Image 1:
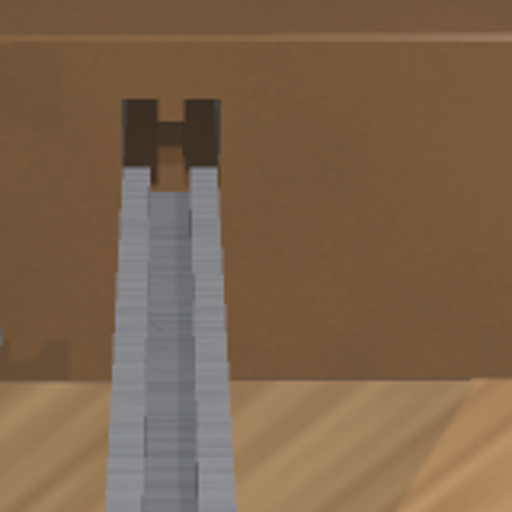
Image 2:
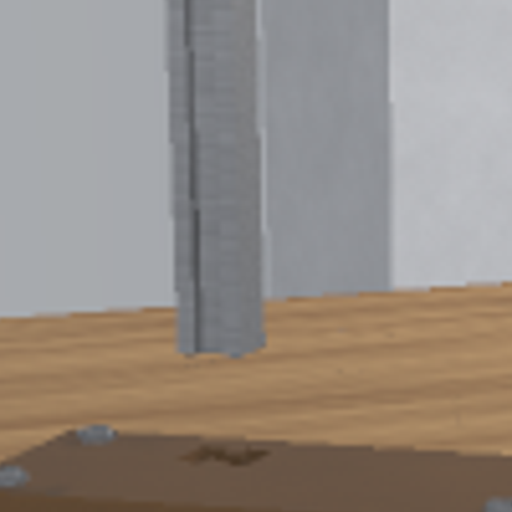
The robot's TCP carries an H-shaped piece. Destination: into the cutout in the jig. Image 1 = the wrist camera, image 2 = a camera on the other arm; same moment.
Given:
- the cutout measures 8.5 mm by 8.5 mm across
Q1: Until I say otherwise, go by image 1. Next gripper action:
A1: It's lined up and straight, so guide it straight in.
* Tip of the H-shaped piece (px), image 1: (170, 207)
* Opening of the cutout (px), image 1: (171, 143)
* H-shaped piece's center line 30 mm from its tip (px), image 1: (170, 441)
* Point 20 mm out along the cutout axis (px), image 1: (171, 265)
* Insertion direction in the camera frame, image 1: [-0.01, -0.35, 0.94]
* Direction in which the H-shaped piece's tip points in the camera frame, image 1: [-0.01, -0.35, 0.94]
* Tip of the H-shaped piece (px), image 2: (221, 350)
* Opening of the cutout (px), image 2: (224, 455)
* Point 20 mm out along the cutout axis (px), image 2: (219, 277)
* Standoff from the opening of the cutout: 11.8 mm
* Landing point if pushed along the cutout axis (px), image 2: (225, 455)
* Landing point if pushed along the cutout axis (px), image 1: (169, 139)

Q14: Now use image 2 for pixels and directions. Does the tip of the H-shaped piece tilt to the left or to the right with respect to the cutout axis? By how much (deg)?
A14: 0.0°

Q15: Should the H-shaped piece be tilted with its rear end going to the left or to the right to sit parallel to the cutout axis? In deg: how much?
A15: 0.0°

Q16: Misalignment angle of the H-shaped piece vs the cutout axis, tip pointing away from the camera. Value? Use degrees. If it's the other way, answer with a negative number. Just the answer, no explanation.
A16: 0.0
